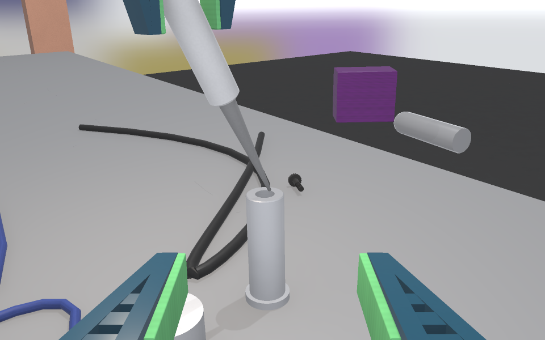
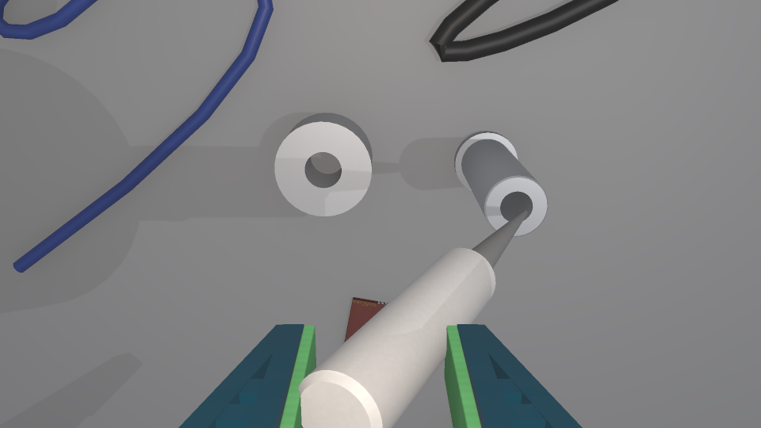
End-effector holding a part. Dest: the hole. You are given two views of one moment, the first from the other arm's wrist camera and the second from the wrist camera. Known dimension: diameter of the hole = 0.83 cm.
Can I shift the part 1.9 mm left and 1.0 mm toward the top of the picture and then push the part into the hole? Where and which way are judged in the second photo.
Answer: Not yet. Tilt the part's tail end 25.6° right, pivoting on its tip. Then make that move, and guide it straight in.
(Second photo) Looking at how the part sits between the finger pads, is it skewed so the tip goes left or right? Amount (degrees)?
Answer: Right, 25.6°
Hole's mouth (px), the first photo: (264, 193)
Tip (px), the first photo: (269, 190)
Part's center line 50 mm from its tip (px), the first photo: (222, 92)
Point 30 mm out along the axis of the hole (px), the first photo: (263, 125)
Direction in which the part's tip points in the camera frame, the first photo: [0.34, 0.74, 0.58]
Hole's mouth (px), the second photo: (516, 207)
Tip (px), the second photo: (524, 212)
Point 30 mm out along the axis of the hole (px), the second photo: (545, 249)
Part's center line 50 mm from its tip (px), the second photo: (461, 281)
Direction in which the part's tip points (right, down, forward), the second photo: [0.43, -0.26, 0.86]
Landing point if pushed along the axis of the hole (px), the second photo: (523, 211)
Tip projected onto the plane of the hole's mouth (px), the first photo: (269, 193)
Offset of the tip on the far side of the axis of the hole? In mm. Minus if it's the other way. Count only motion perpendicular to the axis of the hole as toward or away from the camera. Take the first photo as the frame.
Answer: +0.5
